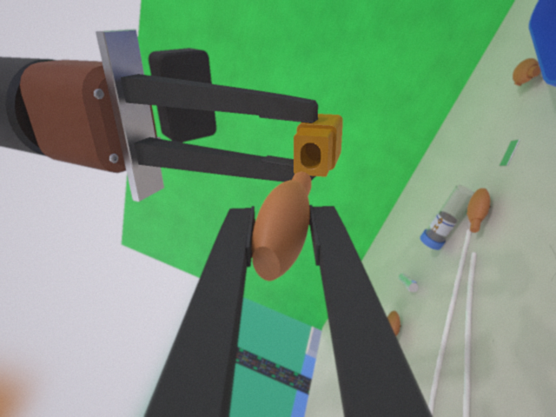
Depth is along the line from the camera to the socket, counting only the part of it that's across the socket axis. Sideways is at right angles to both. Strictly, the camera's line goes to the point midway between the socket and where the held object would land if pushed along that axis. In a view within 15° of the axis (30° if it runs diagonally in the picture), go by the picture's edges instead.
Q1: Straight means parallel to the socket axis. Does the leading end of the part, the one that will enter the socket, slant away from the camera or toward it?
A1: toward
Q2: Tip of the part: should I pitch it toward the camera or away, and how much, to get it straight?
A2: Away, 8°
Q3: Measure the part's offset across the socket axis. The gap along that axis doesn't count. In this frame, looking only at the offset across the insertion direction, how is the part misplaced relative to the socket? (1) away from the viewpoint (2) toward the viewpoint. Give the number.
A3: 1
